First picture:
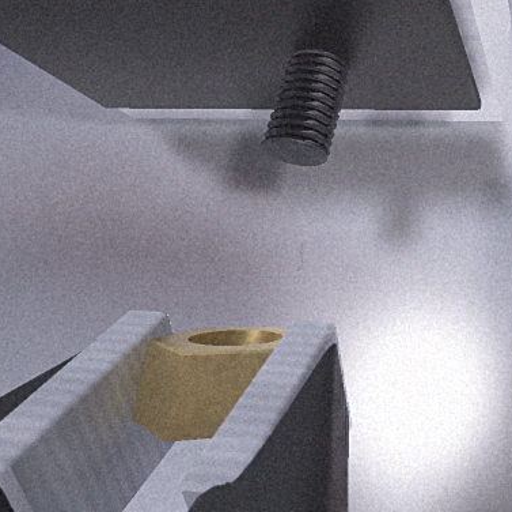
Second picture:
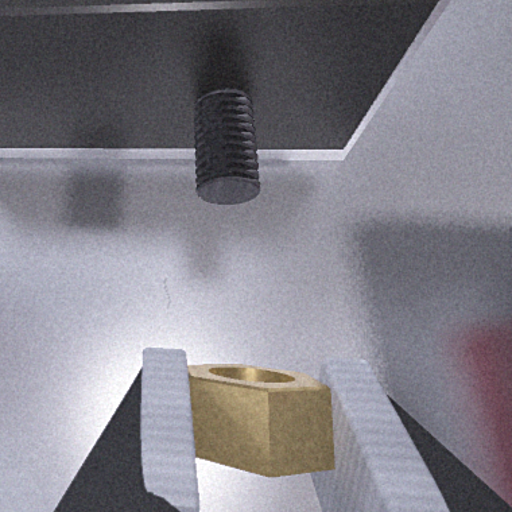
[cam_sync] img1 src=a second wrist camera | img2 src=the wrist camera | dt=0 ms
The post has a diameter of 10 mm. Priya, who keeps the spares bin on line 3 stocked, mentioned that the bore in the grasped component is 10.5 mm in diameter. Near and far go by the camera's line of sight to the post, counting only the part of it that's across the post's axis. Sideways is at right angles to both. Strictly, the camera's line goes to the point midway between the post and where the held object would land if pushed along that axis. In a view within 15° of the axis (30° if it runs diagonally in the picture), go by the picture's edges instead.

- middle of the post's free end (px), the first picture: x=294, y=154
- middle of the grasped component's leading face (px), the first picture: x=236, y=337
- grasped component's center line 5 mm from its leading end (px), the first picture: x=229, y=381
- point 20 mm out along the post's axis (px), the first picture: x=254, y=290
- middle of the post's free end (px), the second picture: x=228, y=193
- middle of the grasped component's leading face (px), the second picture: x=250, y=374
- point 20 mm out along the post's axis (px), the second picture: x=236, y=328
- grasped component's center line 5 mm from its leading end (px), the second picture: x=251, y=417
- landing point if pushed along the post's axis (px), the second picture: x=237, y=186
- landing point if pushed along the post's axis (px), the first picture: x=293, y=147
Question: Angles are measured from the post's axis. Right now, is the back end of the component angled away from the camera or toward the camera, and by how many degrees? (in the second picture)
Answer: Away from the camera, 14 degrees
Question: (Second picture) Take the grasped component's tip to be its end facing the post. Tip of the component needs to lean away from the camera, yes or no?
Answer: Yes
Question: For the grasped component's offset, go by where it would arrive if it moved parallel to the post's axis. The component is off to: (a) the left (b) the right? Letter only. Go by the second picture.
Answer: b
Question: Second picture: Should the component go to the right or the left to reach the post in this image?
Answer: The left
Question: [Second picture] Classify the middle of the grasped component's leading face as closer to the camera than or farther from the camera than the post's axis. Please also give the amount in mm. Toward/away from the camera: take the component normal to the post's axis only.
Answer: closer, 2.4 mm
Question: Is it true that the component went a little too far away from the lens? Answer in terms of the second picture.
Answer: No
